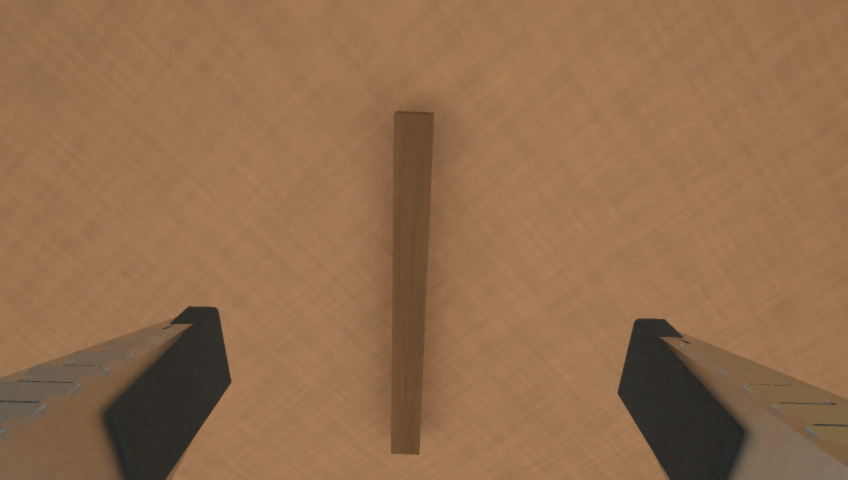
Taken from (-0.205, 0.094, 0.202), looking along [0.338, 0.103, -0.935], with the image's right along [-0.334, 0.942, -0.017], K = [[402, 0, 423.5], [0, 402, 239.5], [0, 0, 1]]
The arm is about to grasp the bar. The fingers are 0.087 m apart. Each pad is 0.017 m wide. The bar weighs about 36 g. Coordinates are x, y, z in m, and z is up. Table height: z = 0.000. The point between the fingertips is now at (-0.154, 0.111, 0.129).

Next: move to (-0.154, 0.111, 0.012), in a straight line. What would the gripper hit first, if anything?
Nothing

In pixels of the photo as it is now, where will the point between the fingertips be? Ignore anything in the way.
(428, 205)

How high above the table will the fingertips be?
0.012 m
